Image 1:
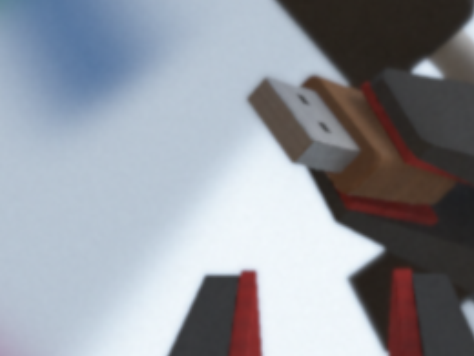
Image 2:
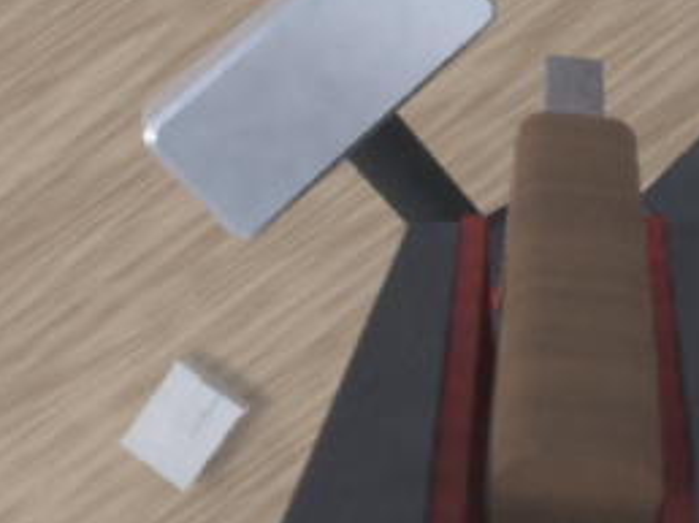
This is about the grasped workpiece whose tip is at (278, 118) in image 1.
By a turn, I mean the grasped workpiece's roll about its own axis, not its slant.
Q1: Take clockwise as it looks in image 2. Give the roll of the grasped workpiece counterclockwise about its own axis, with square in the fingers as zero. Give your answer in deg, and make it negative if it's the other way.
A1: -7
